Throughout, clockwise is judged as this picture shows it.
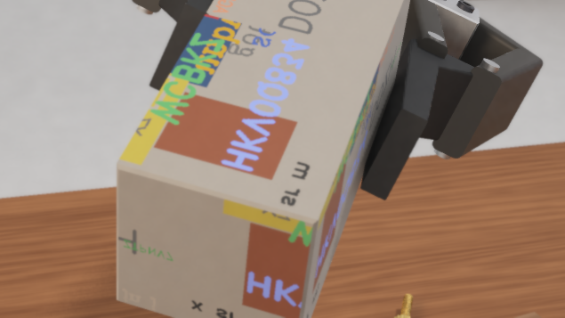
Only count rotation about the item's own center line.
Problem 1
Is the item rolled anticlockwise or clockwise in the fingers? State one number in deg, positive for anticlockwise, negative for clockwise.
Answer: 15
